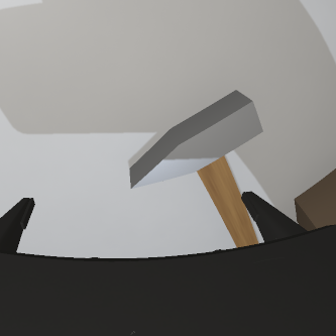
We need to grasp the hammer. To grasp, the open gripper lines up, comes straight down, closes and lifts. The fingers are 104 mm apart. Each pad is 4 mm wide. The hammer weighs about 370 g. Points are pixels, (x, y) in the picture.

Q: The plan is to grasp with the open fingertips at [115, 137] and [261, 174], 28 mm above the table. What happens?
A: The fingers miss it, and close on air.
